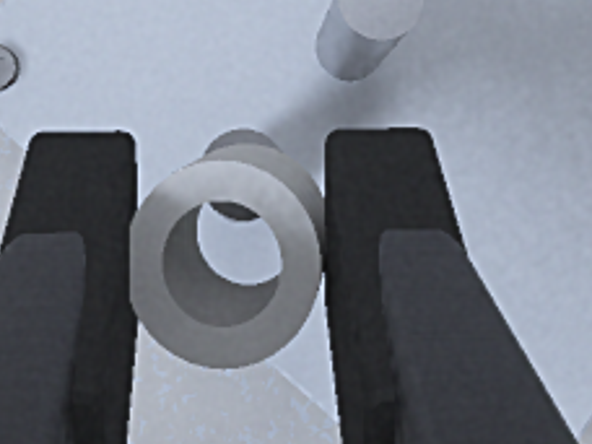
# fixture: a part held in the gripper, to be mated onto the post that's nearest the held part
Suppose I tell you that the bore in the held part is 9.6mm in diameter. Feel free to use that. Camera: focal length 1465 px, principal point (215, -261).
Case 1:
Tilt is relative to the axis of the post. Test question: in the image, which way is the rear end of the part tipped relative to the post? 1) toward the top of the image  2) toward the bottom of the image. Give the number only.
2
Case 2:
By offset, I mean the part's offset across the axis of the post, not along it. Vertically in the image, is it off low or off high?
Low
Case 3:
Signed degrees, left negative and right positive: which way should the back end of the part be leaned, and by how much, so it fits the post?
+6°
